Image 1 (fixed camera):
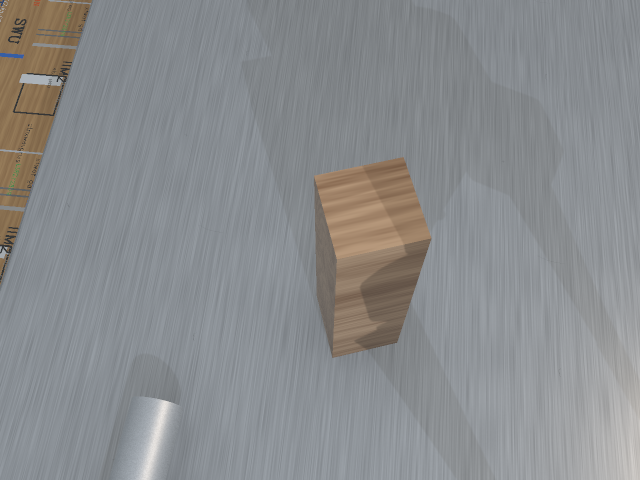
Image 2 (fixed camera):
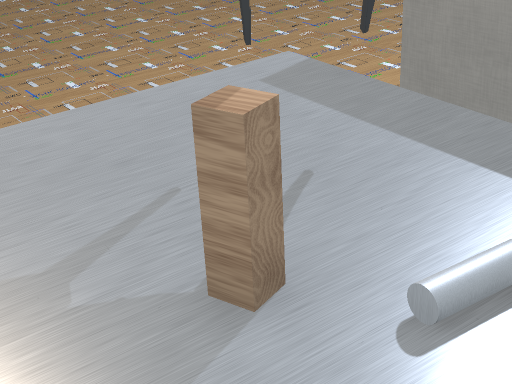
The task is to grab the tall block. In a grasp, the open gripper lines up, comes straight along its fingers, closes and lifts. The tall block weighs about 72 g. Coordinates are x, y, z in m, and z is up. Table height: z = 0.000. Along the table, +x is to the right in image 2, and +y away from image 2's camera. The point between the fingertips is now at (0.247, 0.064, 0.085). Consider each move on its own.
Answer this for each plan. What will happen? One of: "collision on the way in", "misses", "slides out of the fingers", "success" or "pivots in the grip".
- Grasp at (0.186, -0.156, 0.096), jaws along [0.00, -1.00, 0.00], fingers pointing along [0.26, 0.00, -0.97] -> slides out of the fingers
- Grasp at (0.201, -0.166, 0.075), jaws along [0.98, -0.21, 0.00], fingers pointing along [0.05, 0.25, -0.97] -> success
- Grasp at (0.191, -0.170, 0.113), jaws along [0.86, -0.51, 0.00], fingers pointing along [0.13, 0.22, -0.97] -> success
